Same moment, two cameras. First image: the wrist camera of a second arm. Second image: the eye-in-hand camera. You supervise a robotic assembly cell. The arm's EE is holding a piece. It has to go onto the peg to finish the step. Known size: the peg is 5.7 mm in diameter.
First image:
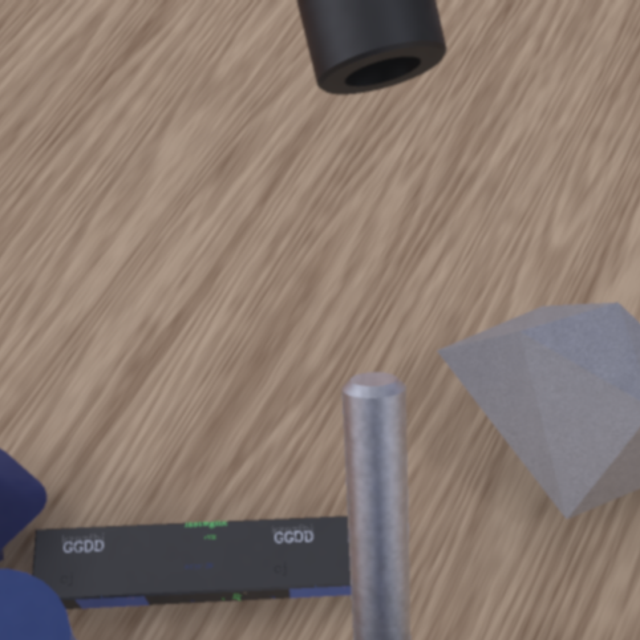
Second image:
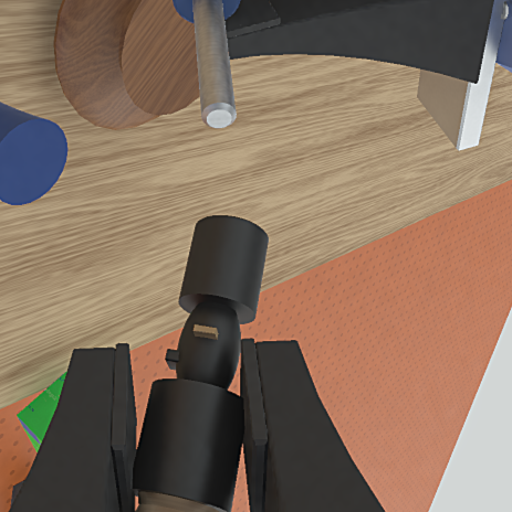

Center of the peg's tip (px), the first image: [373, 379]
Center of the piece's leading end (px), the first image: [382, 71]
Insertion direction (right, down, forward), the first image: [0.03, 0.92, 0.40]
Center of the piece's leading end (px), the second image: [232, 231]
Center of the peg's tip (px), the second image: [219, 119]
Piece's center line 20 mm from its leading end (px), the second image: [204, 372]
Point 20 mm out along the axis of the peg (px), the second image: [228, 212]
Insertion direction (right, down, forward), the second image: [-0.02, -0.71, 0.70]
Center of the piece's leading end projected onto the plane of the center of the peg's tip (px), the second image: [219, 112]
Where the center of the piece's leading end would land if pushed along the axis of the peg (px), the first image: [390, 379]
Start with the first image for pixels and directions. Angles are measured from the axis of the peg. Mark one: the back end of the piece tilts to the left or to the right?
left
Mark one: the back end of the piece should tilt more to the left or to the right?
right
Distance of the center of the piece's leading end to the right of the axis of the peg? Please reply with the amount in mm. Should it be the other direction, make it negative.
1.5
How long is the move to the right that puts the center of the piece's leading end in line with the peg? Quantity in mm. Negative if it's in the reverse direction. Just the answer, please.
-1.5
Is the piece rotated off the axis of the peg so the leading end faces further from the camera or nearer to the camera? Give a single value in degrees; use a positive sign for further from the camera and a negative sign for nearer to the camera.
-16
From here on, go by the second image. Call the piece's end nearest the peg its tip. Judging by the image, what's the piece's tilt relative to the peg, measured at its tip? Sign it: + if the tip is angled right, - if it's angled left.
15°
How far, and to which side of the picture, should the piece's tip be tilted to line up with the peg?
15° to the left
